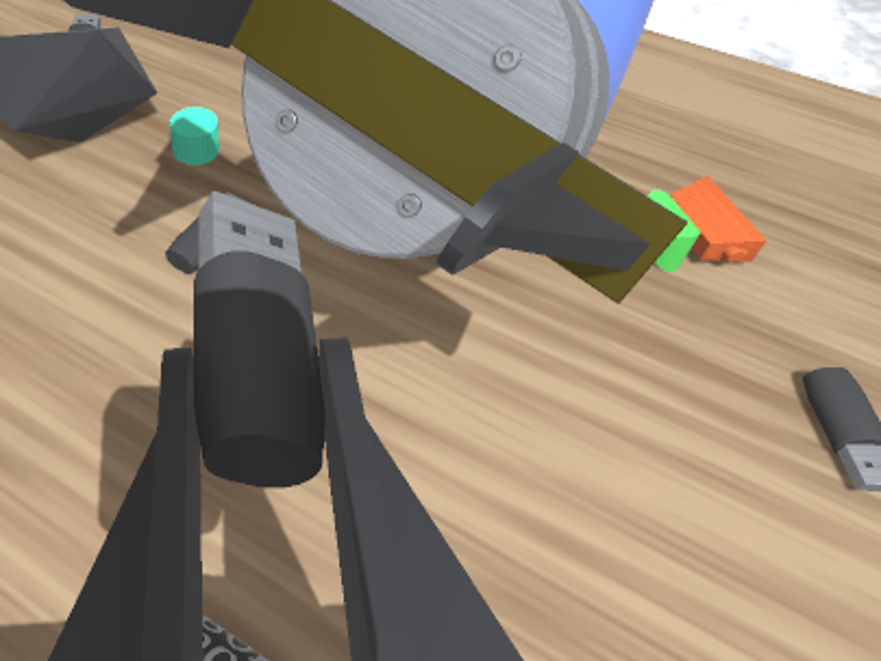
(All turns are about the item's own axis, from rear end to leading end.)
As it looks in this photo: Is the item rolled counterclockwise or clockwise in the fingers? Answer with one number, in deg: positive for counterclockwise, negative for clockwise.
-31
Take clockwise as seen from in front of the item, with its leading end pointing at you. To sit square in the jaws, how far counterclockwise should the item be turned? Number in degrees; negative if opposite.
-31
